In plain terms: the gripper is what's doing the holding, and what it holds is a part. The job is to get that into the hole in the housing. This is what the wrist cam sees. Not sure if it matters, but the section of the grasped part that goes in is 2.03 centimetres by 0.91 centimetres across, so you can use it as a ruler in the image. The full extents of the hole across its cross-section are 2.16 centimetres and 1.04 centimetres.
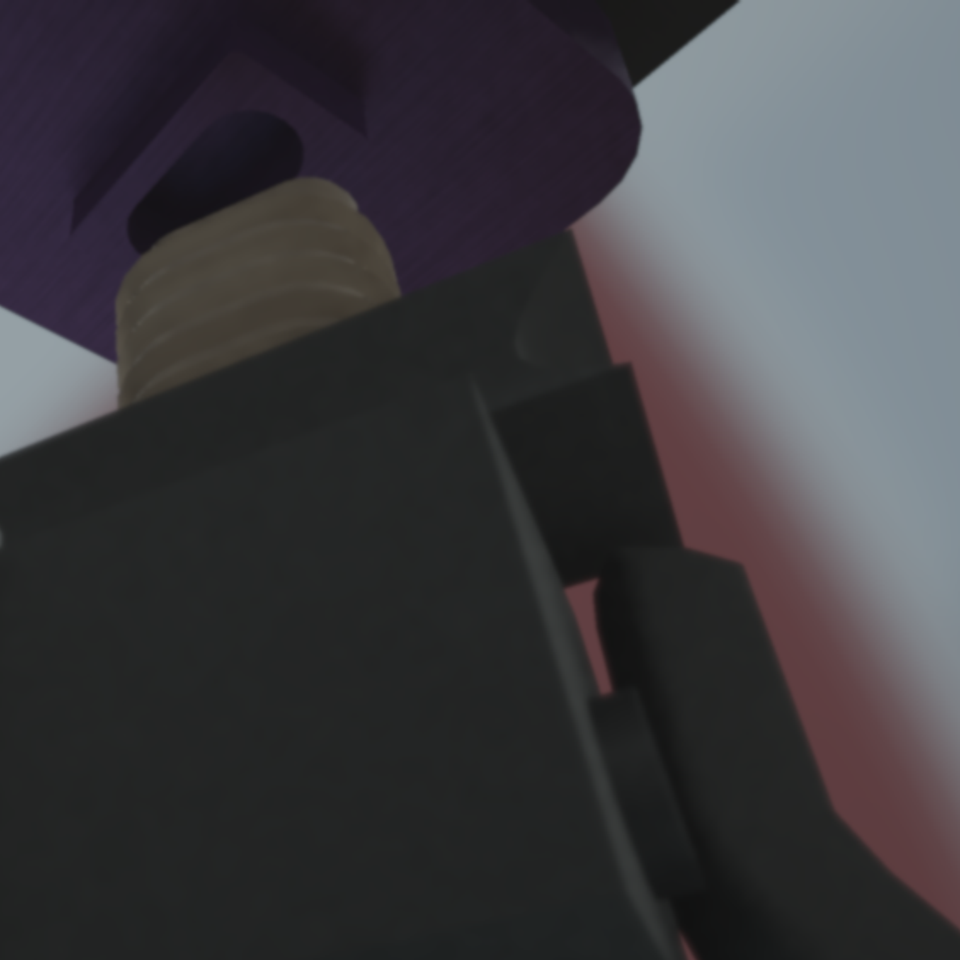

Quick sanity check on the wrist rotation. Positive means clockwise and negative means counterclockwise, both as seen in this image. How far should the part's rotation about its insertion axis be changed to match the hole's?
-27.0°
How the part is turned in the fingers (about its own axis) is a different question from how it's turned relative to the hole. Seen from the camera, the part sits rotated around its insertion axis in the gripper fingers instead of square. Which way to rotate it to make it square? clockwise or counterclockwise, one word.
clockwise
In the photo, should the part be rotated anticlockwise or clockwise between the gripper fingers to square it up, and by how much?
It should be rotated 25.3° clockwise between the fingers.
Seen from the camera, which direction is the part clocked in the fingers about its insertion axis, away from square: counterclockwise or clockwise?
counterclockwise
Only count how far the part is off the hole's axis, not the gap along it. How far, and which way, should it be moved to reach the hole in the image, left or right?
3.2 mm left
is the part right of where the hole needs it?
yes
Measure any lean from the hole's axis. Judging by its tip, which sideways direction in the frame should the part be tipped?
Right
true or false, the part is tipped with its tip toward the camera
false
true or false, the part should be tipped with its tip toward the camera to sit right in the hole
true
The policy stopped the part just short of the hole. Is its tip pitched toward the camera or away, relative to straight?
Its tip is pitched away from the camera.
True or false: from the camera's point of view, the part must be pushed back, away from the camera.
True
